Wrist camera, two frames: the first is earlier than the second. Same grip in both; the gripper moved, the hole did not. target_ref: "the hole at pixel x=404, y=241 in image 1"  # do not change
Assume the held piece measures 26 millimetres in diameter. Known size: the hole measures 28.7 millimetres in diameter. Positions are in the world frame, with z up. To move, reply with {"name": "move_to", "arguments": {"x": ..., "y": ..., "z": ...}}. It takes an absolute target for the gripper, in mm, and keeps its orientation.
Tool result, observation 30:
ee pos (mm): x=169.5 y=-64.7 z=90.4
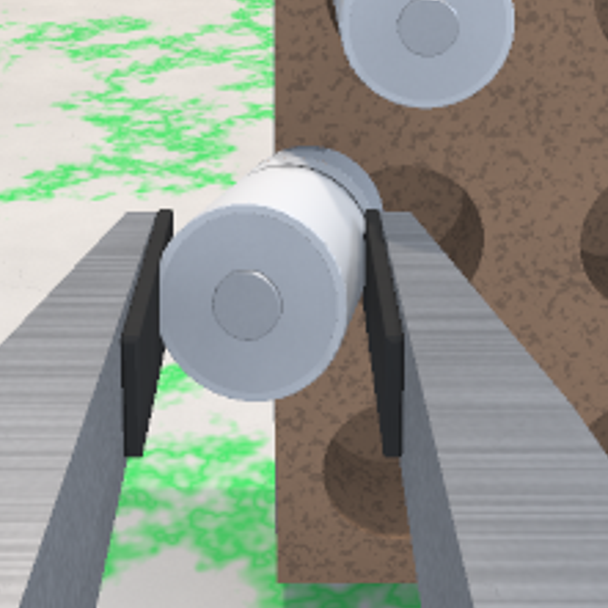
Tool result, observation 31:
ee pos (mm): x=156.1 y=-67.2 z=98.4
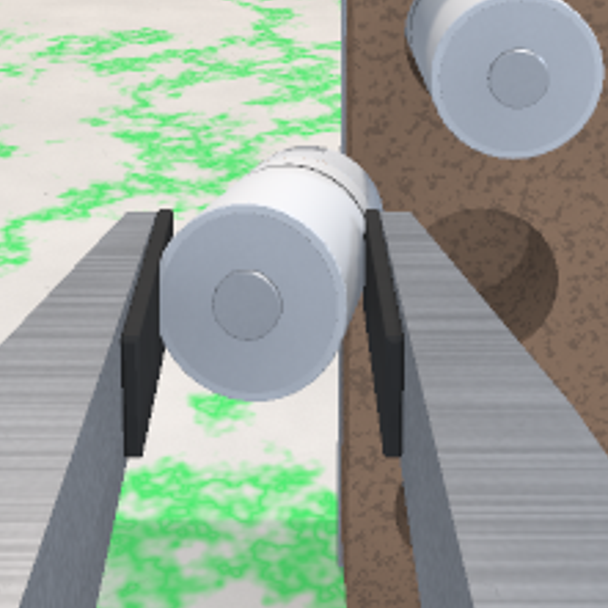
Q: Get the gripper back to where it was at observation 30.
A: {"name": "move_to", "arguments": {"x": 169.5, "y": -64.7, "z": 90.4}}
